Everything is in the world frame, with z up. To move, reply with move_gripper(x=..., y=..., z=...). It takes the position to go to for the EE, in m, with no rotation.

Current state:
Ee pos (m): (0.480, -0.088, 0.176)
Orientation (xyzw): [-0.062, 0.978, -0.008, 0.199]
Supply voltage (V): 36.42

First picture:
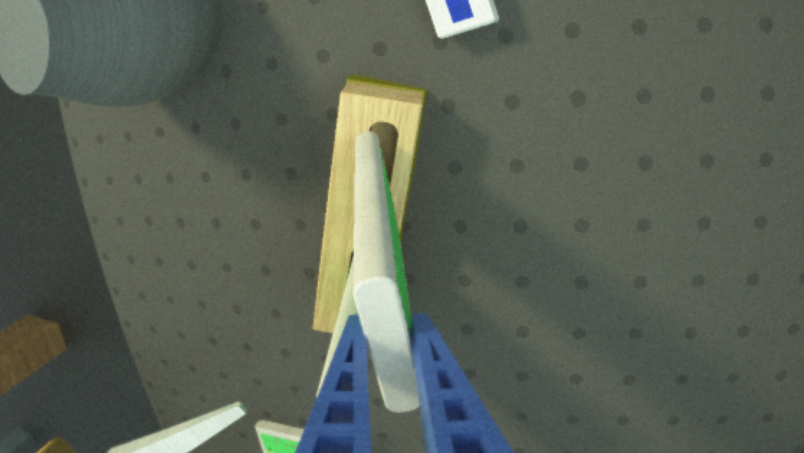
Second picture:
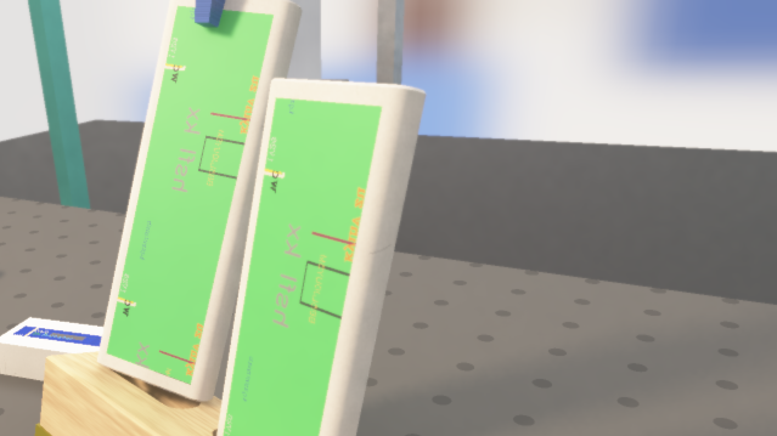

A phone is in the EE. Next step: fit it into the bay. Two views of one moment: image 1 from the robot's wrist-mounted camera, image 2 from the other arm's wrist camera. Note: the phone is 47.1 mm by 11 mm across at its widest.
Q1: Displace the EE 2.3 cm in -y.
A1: move_gripper(x=0.480, y=-0.111, z=0.176)
